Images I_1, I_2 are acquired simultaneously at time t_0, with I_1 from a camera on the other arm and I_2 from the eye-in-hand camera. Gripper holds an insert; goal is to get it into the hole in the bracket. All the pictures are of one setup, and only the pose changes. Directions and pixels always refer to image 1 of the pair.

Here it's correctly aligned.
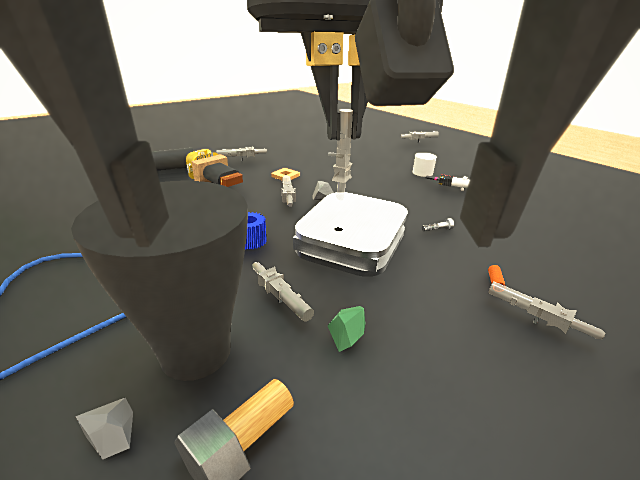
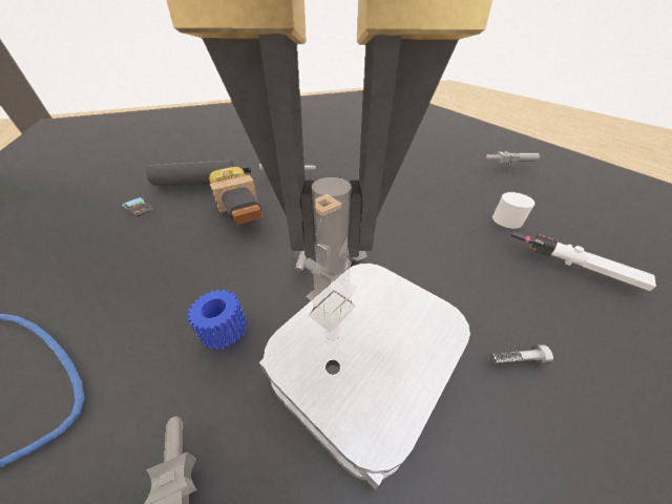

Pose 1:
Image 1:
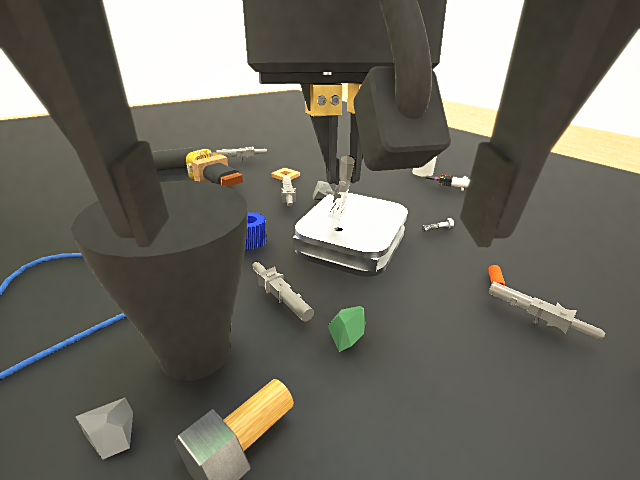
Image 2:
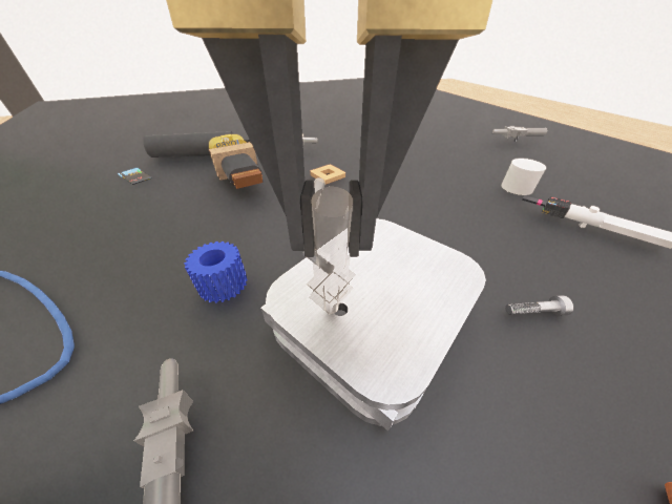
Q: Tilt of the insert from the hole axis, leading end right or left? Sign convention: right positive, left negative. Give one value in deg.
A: -6

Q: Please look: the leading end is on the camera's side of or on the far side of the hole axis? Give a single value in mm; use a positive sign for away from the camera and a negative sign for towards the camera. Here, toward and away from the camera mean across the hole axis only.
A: -1.4

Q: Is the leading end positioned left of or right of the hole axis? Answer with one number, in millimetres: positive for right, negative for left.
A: -3.3

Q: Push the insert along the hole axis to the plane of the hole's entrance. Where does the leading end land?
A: [333, 229]

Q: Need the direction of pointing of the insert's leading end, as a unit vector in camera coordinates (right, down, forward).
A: [-0.11, 0.69, 0.72]

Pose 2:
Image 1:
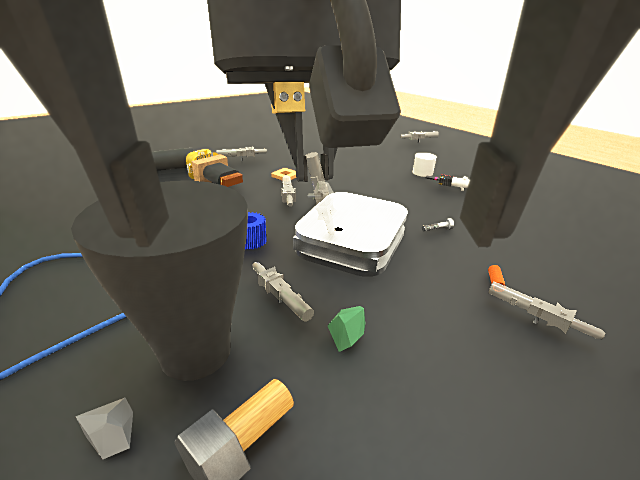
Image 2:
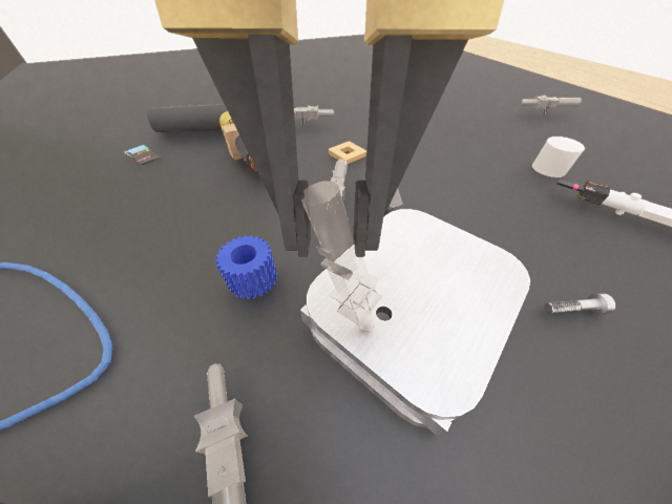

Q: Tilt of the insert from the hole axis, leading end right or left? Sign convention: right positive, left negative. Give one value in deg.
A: 15

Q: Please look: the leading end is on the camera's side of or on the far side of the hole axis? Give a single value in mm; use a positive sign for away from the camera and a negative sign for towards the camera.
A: -7.6

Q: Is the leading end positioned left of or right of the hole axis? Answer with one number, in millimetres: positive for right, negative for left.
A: -4.5

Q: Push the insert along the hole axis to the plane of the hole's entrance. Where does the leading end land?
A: [332, 234]

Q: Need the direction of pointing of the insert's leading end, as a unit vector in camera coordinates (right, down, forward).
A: [0.23, 0.81, 0.54]

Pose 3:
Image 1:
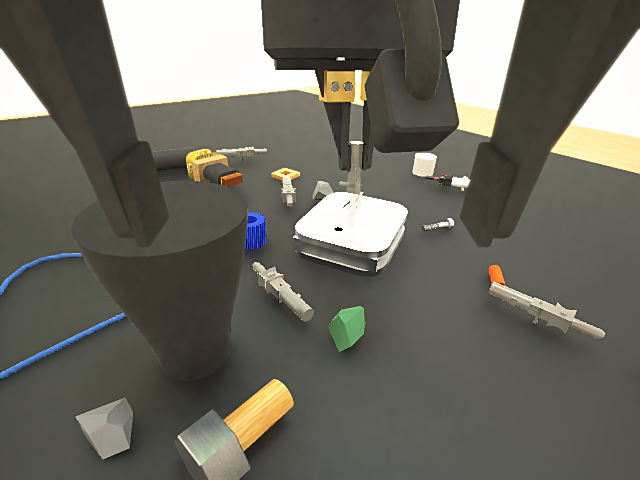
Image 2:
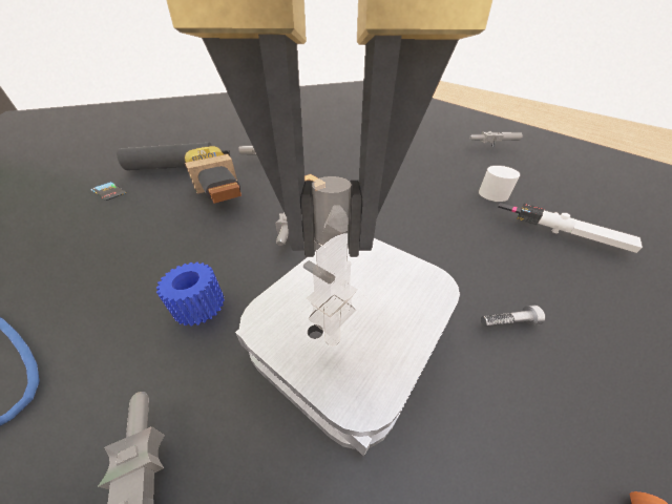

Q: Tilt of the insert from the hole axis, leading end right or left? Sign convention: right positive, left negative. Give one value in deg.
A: 1

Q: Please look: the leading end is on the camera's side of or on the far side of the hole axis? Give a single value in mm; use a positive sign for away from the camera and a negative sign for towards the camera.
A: -5.0

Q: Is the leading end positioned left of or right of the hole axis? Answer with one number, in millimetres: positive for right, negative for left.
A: 9.0

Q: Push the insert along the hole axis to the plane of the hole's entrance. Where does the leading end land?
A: [350, 233]

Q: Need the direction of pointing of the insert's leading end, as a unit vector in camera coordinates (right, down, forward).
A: [-0.02, 0.87, 0.48]

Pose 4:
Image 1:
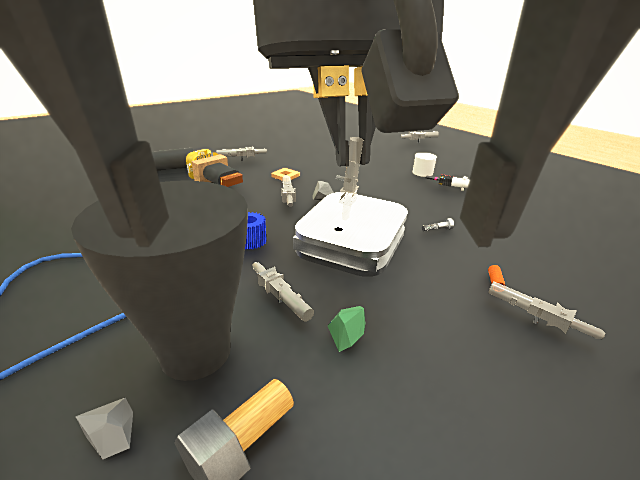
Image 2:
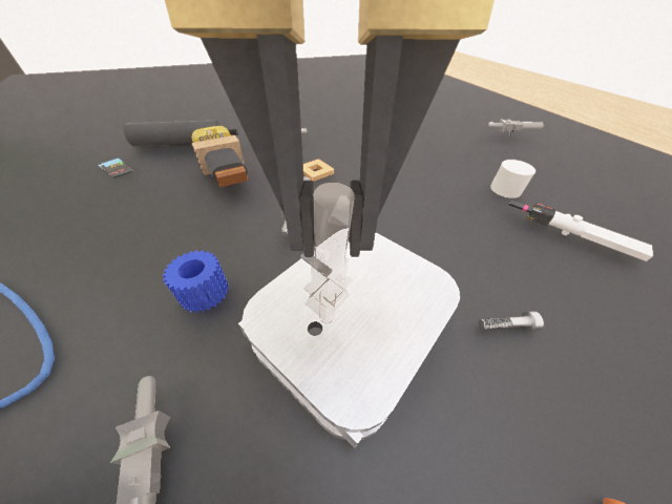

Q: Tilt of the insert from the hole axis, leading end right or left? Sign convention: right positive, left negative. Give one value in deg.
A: -3

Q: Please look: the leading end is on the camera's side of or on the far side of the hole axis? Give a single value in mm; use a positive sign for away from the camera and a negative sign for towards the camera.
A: 1.6

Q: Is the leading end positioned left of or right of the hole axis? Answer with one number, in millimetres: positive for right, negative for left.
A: 4.4

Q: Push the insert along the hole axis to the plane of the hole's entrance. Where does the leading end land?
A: [344, 228]

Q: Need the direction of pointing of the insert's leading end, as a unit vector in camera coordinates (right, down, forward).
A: [-0.08, 0.80, 0.59]

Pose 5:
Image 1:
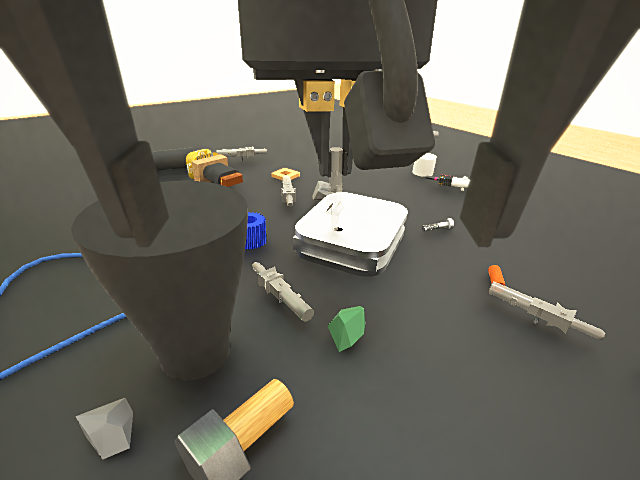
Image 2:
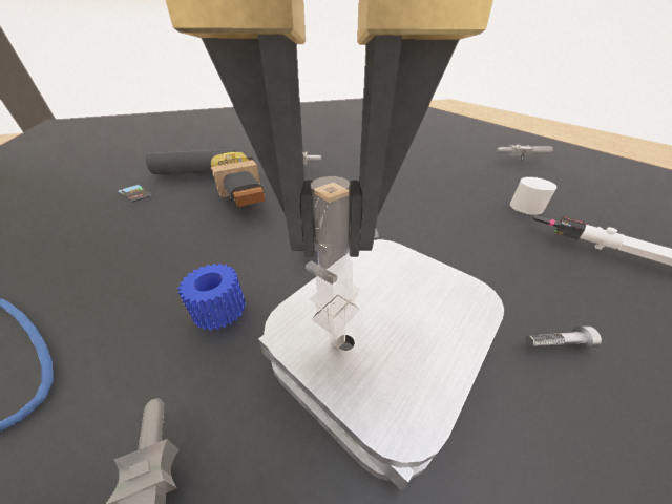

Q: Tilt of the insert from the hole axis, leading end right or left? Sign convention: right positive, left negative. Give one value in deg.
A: 2

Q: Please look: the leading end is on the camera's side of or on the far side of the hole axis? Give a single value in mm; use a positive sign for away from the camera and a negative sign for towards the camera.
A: -1.1

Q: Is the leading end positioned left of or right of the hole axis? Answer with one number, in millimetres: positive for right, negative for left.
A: -2.8

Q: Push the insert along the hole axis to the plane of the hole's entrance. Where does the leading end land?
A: [334, 229]

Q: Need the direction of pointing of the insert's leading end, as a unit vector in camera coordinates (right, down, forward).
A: [0.00, 0.85, 0.53]
